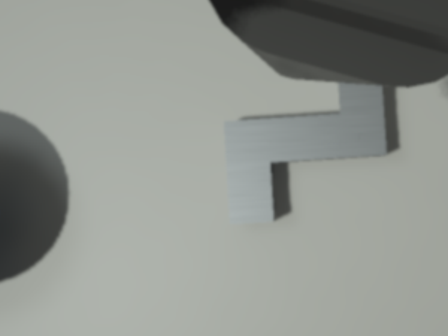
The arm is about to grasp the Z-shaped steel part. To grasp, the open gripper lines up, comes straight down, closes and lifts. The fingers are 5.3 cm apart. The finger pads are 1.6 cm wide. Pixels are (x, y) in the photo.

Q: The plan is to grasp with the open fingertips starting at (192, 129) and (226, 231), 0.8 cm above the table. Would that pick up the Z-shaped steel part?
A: No.
